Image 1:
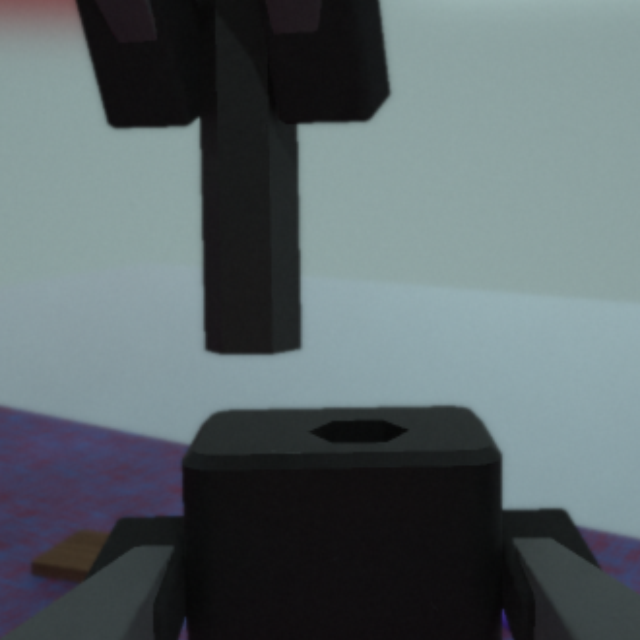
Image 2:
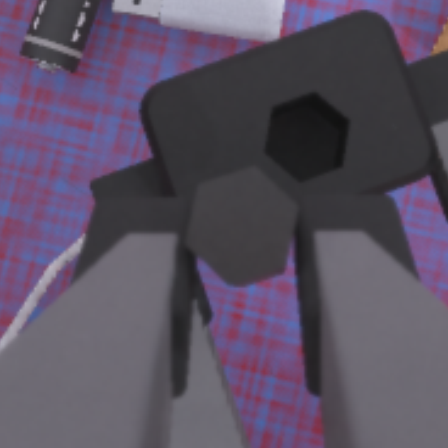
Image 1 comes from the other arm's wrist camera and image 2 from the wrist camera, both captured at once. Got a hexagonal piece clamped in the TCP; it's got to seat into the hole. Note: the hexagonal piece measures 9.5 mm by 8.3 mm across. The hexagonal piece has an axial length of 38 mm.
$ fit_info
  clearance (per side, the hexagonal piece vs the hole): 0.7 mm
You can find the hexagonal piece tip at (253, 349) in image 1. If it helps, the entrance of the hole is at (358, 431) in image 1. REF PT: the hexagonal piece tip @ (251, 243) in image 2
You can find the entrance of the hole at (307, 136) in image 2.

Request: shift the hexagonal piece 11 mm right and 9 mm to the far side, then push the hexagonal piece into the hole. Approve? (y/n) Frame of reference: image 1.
No. Tilt the hexagonal piece's tail end 3 degrees to the near side, pivoting on its leading end. Turn it 2 degrees counterclockwise, as seen from its tail end. Then make that move, and slide it straight in.
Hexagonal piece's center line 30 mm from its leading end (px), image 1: (247, 40)
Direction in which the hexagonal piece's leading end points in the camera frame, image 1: [0.02, 1.00, 0.03]
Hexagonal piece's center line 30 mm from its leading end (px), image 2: (244, 230)
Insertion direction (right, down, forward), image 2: [-0.01, 0.24, 0.97]
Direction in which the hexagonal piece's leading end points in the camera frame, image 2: [0.01, 0.29, 0.96]
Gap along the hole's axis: 11 mm
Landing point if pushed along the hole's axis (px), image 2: (251, 241)
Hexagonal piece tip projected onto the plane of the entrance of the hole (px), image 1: (255, 456)
